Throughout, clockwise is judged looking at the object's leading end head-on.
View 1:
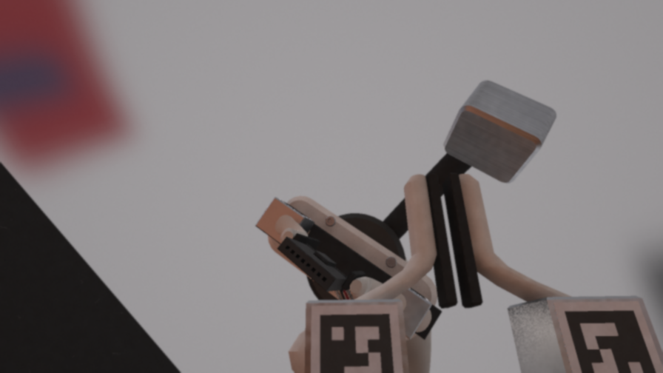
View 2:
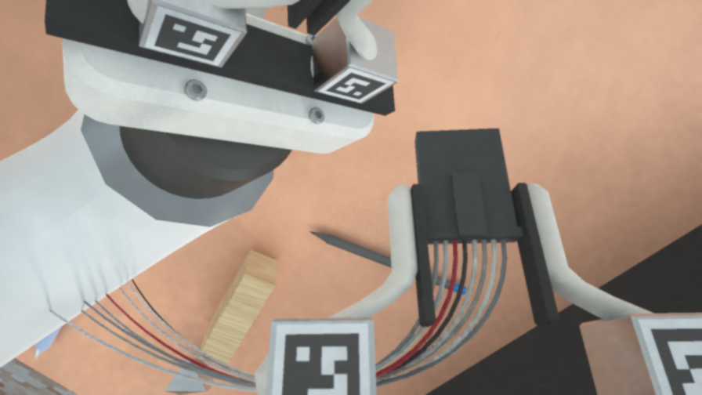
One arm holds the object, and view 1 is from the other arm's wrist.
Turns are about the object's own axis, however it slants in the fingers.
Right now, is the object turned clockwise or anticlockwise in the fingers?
Clockwise
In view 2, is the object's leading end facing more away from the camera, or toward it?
Away
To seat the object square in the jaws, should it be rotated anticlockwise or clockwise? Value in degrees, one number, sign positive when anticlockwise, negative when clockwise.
+4
